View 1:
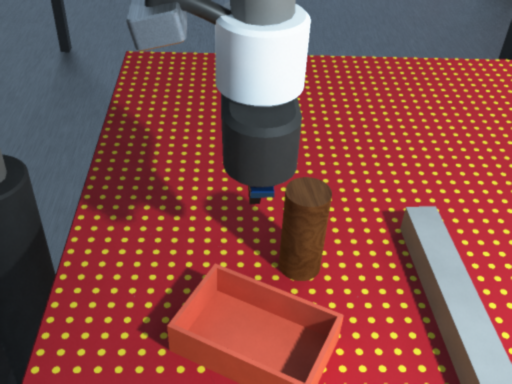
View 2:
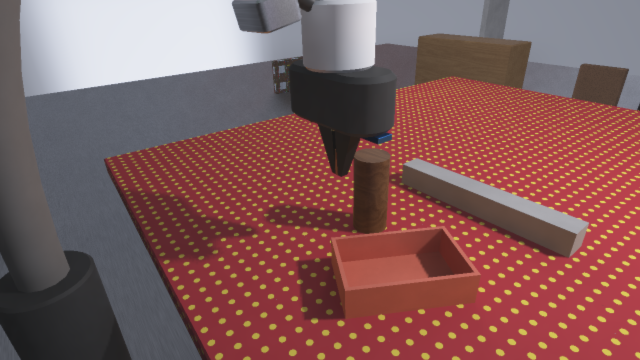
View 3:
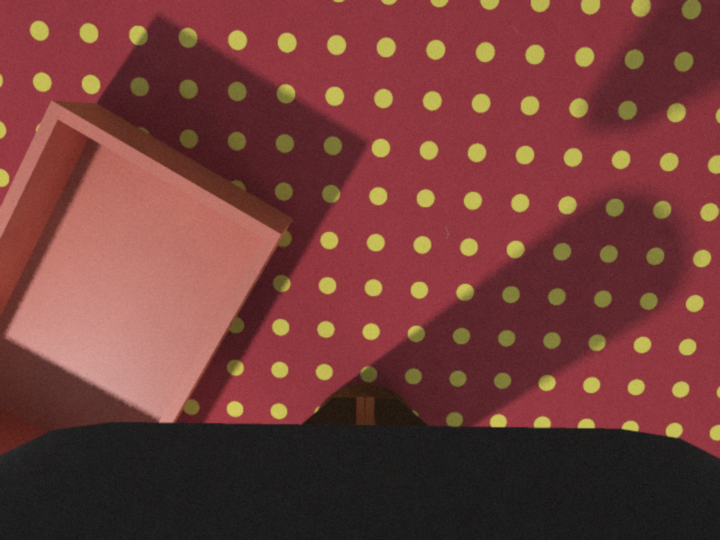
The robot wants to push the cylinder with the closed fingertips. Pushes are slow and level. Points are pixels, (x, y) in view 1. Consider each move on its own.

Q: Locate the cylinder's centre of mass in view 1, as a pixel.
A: (303, 230)

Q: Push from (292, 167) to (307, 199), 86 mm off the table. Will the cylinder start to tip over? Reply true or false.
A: true

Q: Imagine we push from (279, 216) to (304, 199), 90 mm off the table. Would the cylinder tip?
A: Yes.
